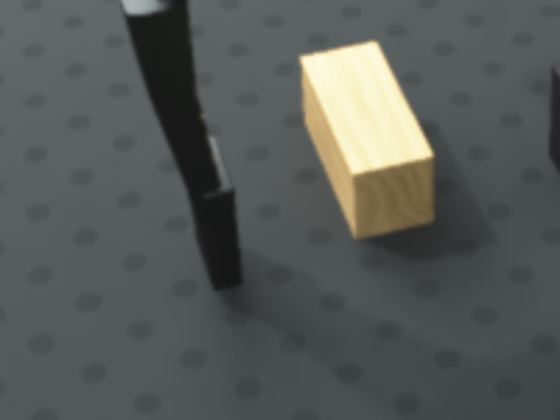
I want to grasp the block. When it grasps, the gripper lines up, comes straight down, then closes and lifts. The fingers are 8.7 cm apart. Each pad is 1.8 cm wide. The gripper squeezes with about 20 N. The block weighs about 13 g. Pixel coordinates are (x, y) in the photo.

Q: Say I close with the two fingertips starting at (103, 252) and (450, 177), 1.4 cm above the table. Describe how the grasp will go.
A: It slips out as the fingers close.
